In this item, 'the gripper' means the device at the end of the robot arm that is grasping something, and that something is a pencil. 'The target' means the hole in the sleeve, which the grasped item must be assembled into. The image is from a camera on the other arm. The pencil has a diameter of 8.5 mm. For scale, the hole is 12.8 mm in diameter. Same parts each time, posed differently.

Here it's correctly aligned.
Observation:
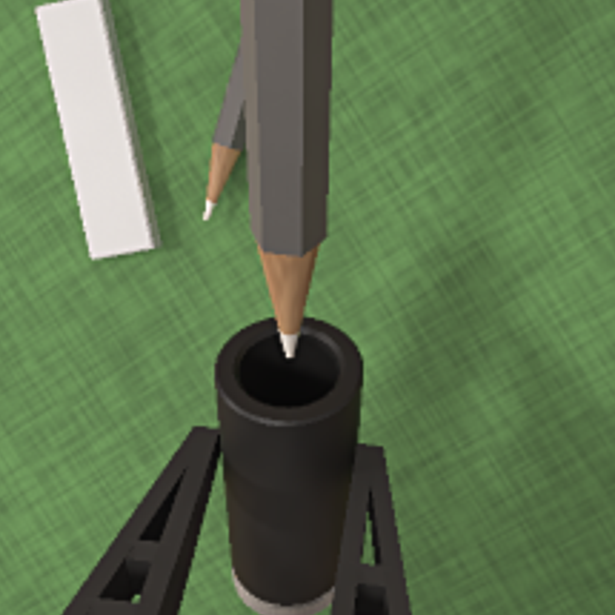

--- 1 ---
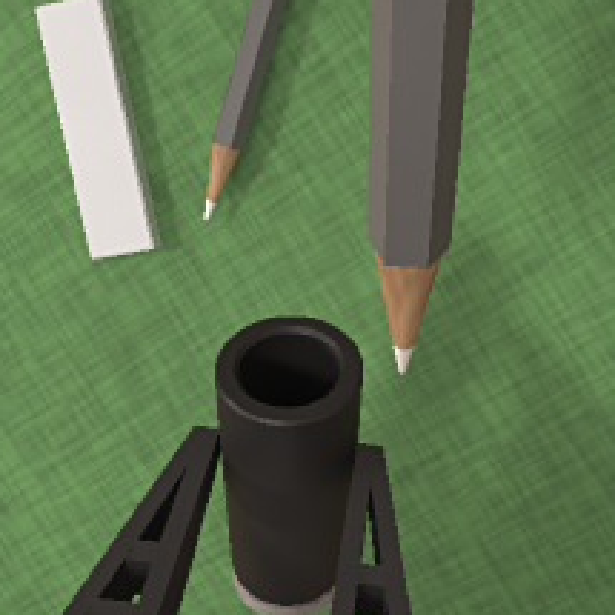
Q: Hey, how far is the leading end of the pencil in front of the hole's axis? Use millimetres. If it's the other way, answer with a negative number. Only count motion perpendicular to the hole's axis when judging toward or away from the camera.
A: 6.7

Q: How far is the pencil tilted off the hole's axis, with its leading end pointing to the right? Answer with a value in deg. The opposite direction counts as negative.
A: 2

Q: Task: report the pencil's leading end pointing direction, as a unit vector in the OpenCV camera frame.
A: [-0.06, 0.74, 0.67]

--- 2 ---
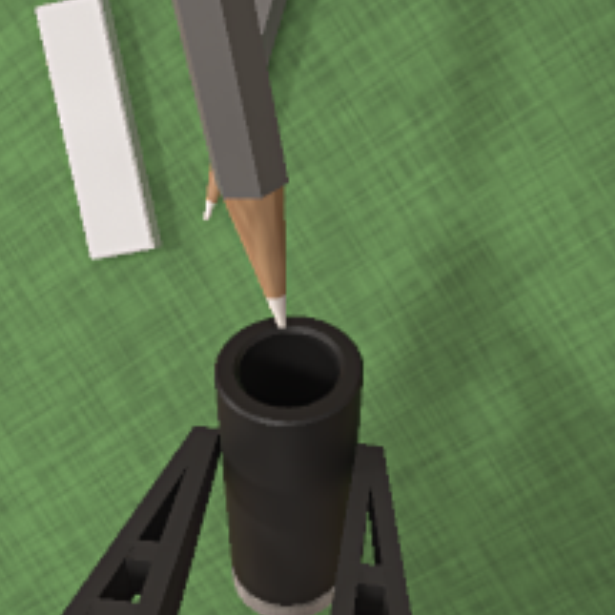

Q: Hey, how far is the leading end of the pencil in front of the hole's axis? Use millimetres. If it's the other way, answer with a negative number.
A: -1.7

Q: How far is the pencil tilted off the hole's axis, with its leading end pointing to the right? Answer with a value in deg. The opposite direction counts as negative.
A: 9

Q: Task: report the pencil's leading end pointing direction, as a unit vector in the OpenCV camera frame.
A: [0.08, 0.85, 0.52]

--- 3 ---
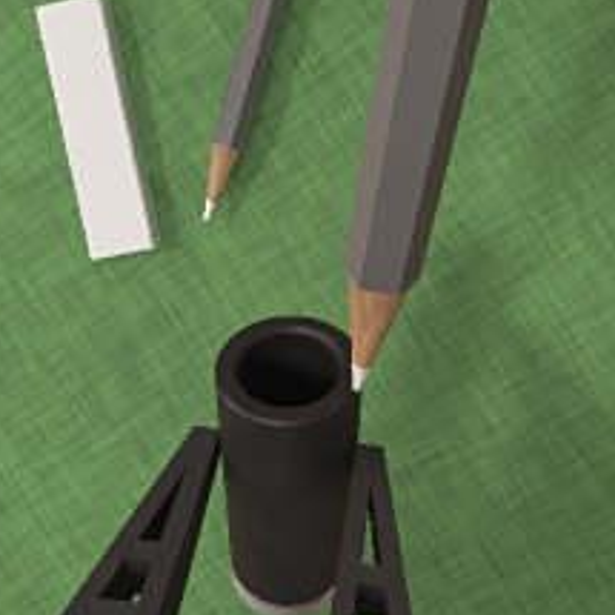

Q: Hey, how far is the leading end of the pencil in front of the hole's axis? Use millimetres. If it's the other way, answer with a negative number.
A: 4.2

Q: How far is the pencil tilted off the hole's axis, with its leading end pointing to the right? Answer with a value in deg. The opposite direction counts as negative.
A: -5

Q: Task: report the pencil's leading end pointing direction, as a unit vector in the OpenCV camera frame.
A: [-0.19, 0.75, 0.64]

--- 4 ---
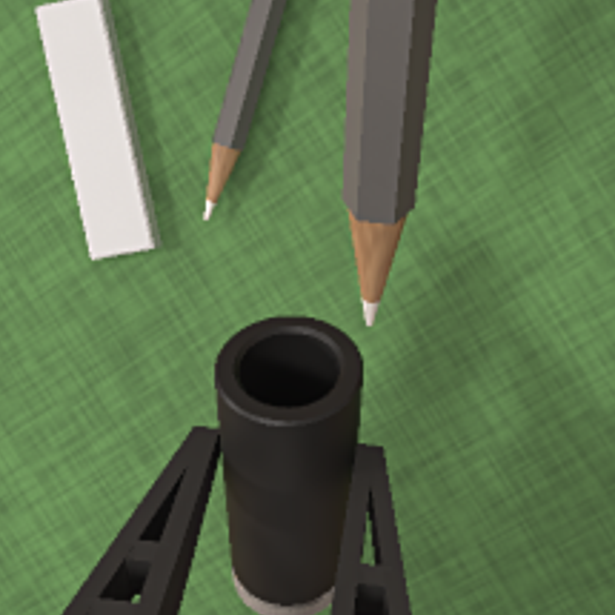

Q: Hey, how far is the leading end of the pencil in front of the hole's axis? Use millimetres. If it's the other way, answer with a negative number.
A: -5.5

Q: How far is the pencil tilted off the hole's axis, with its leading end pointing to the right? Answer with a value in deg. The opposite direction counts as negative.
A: 0

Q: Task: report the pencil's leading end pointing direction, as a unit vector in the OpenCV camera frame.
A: [-0.10, 0.76, 0.65]

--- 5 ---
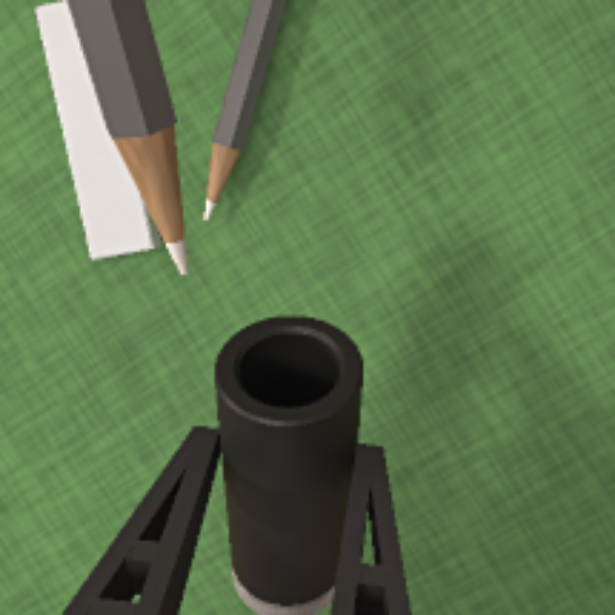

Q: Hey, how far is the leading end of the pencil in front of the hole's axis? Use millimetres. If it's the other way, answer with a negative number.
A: -9.8

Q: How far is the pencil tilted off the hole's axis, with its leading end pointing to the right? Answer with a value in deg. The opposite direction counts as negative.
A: 9

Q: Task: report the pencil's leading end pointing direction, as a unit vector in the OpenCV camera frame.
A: [0.11, 0.87, 0.49]

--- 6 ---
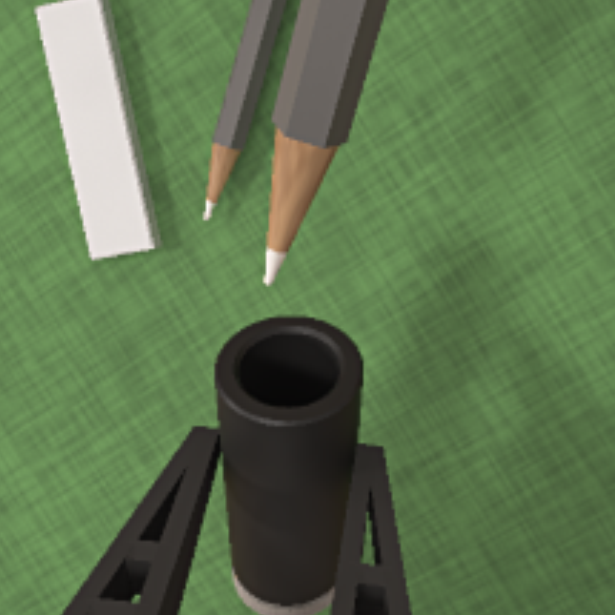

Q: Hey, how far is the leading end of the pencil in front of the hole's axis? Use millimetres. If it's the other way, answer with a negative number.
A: -2.4

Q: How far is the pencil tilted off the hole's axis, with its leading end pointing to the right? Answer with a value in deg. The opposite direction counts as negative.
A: -14

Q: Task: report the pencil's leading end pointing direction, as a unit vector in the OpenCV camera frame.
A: [-0.31, 0.85, 0.43]

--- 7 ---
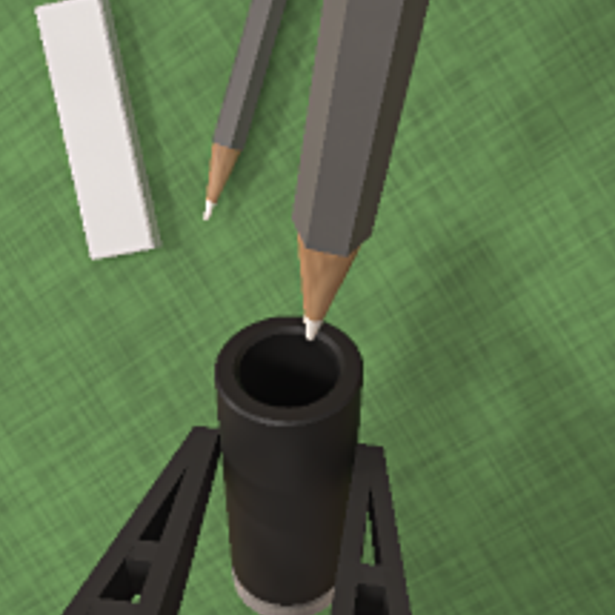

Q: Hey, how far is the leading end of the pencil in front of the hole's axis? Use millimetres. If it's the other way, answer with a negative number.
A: 1.1

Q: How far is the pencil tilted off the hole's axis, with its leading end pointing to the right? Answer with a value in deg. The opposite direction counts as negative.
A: -6

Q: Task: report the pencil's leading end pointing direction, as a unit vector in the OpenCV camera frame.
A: [-0.22, 0.65, 0.73]
